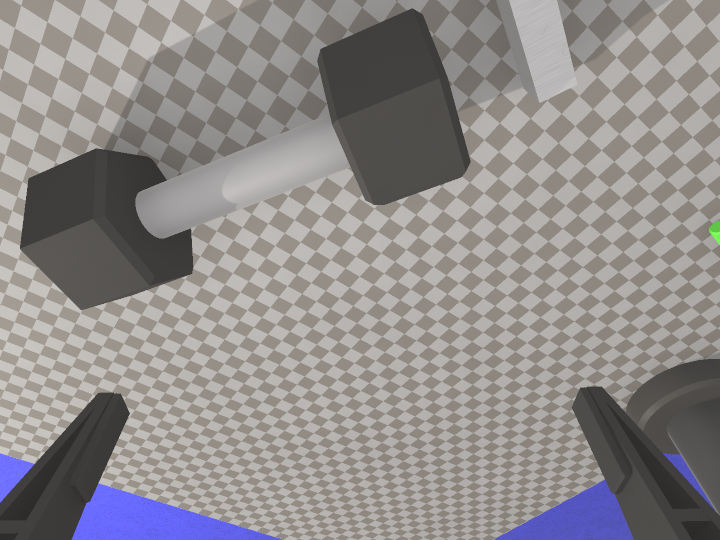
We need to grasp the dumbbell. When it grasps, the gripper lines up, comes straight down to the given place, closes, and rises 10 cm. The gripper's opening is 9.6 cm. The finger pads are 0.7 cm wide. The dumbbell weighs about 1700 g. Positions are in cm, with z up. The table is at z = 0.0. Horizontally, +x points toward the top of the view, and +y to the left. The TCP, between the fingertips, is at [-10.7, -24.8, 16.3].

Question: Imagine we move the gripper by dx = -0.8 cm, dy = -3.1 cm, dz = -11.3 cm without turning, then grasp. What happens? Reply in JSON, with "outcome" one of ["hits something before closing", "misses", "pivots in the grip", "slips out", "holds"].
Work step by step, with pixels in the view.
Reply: Open fingertips: [309, 192] and [537, 191]
Their height above the table: 5.1 cm
Way in: clear.
The fingers overlap it by 1.3 cm from their tips.
They meet a corner or a slope.
That's too steep for friction to hold.
Answer: {"outcome": "slips out"}

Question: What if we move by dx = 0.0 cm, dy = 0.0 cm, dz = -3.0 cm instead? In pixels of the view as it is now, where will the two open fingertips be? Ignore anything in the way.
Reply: [169, 309] and [530, 305]

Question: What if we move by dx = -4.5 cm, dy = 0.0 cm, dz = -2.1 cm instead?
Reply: [196, 440] and [508, 435]

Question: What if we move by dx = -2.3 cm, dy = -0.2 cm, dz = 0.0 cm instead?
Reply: [163, 464] and [557, 458]
